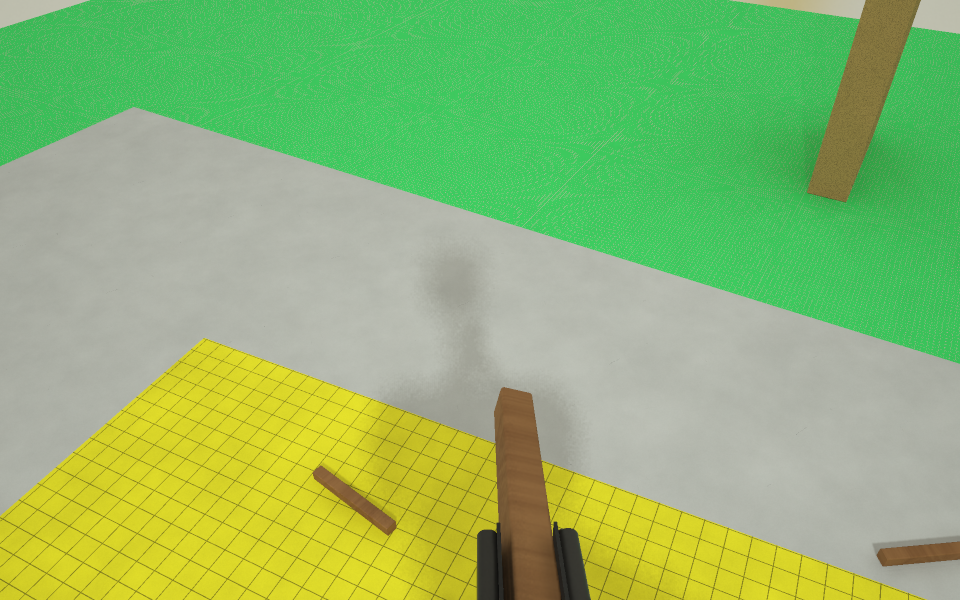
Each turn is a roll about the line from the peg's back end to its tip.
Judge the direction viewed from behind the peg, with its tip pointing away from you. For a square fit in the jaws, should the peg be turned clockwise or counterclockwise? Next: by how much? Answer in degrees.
15.3° counterclockwise
